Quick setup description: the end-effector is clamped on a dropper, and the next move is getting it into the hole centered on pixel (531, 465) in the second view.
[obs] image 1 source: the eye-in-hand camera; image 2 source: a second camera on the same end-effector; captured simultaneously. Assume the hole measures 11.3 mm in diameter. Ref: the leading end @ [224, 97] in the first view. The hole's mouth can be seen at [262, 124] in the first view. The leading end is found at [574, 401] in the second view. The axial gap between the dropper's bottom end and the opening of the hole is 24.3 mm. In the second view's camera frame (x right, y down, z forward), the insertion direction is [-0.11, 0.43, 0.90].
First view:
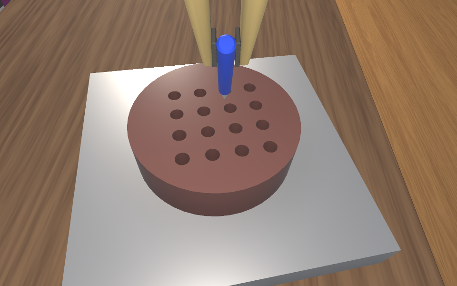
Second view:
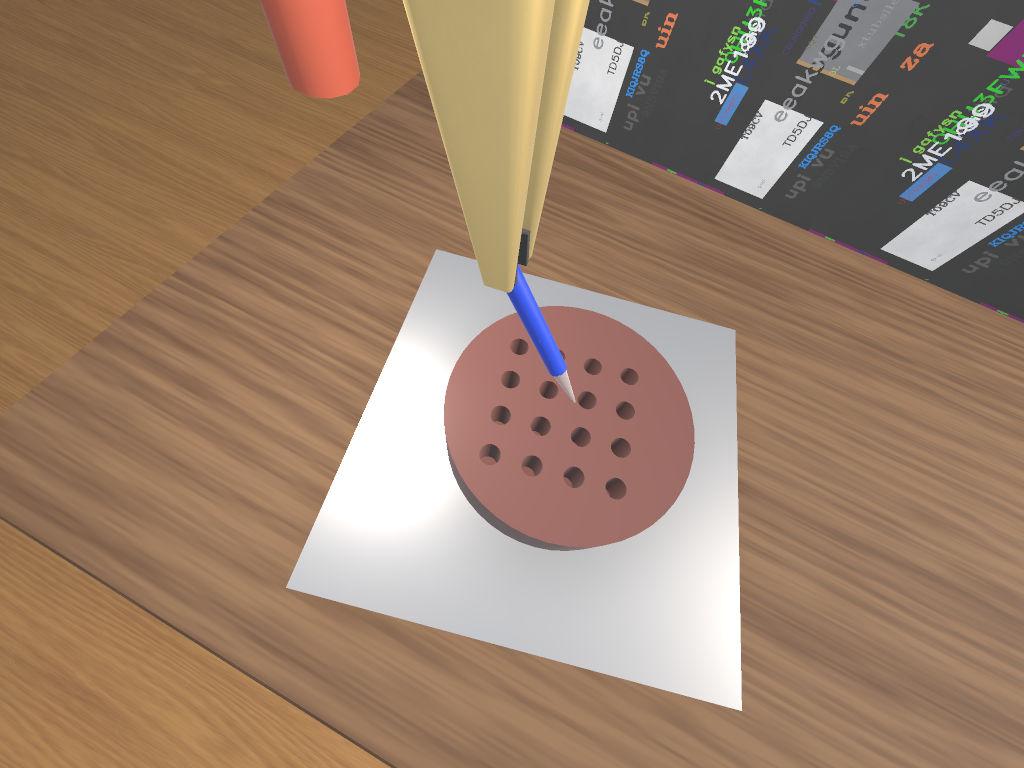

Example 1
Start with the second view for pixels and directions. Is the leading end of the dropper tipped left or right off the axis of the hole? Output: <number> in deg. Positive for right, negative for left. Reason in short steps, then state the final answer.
Leading end at [574, 401]
50 mm back along its center line: [539, 333]
If it were straight, that would be at [607, 352]
The difference has a component of 60.2 px left
At about 2.43 px/mm, that's 60.2 / 2.43 = 24.8 mm
Its top leans asin(24.8 / 50) = 30° that way, so its leading end points right
So: 30

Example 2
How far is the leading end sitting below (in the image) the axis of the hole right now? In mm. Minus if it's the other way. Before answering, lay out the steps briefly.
Leading end at [574, 401], hole at [531, 465]
Gap along the axis ≈ 24.3 mm
Pushed straight in, it lands at [563, 418]
Its miss has a component of 48.5 px up in the image
Scale that way ≈ 1.79 px/mm
Offset = 48.5 / 1.79 = 27.1 mm
So: -27.1

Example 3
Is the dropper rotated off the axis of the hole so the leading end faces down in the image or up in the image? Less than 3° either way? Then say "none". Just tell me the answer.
Down

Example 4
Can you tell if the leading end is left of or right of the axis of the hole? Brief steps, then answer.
Leading end at [574, 401], hole at [531, 465]
Gap along the axis ≈ 24.3 mm
Pushed straight in, it lands at [563, 418]
Its miss has a component of 33.1 px right
Scale that way ≈ 1.82 px/mm
Offset = 33.1 / 1.82 = 18.2 mm
So: Right
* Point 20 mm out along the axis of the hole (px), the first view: [266, 107]
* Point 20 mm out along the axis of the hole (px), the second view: [538, 455]
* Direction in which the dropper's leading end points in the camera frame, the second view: [0.40, 0.60, 0.70]
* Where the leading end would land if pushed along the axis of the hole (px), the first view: [223, 119]

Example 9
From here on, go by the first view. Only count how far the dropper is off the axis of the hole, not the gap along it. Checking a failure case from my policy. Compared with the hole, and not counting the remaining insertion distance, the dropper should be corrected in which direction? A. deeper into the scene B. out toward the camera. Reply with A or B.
B

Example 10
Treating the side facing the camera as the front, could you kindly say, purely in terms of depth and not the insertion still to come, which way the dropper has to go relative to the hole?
Toward the front
